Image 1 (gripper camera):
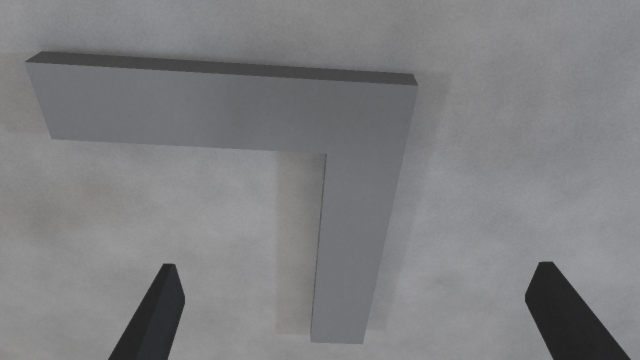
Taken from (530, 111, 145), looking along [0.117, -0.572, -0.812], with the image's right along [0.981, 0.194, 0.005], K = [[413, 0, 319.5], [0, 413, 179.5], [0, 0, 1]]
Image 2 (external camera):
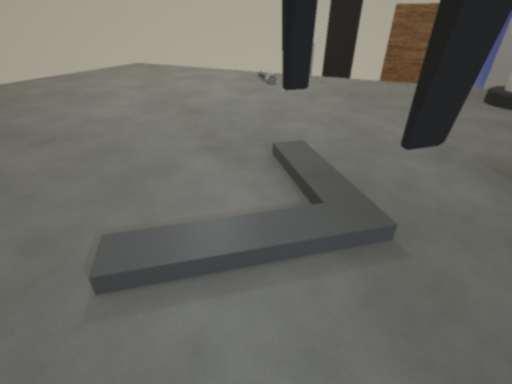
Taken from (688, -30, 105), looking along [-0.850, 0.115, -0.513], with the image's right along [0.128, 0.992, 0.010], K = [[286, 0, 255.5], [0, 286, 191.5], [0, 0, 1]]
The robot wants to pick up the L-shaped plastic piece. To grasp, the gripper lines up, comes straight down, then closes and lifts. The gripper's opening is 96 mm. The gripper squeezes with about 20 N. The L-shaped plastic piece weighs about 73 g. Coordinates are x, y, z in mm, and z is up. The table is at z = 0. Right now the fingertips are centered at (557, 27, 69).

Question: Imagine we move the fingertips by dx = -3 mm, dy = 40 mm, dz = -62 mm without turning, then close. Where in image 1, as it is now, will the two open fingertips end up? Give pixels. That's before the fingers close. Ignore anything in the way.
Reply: (221, 60) and (504, 58)

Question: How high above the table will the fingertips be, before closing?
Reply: 7 mm

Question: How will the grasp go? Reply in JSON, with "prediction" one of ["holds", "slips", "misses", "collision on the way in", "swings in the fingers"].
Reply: {"prediction": "collision on the way in"}

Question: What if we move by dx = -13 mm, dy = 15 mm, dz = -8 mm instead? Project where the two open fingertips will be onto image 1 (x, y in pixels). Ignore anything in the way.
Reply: (139, 215) and (502, 213)

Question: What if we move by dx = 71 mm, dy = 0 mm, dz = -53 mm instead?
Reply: (397, 198) and (639, 197)

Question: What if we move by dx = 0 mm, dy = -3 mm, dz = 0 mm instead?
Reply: (180, 288) and (526, 286)

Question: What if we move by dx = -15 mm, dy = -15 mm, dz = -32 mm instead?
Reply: (161, 232) and (434, 230)

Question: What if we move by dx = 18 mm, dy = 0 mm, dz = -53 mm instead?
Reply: (265, 178) and (517, 177)

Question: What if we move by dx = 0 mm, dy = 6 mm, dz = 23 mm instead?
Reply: (152, 342) and (589, 339)
